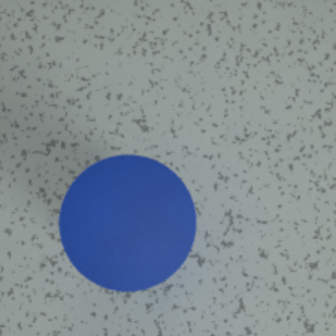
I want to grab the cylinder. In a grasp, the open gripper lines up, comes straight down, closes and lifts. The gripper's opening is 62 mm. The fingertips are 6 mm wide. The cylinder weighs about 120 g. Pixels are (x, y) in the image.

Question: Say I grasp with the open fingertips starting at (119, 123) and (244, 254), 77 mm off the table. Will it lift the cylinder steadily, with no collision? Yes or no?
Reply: No
